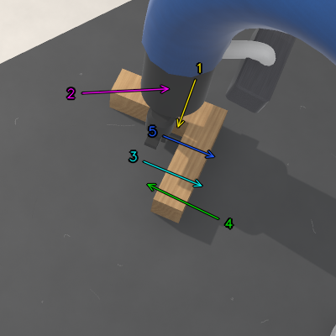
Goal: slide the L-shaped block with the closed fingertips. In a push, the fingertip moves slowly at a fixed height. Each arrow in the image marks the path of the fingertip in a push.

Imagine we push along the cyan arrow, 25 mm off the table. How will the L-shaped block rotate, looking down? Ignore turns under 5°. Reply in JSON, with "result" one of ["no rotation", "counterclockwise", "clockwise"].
{"result": "counterclockwise"}
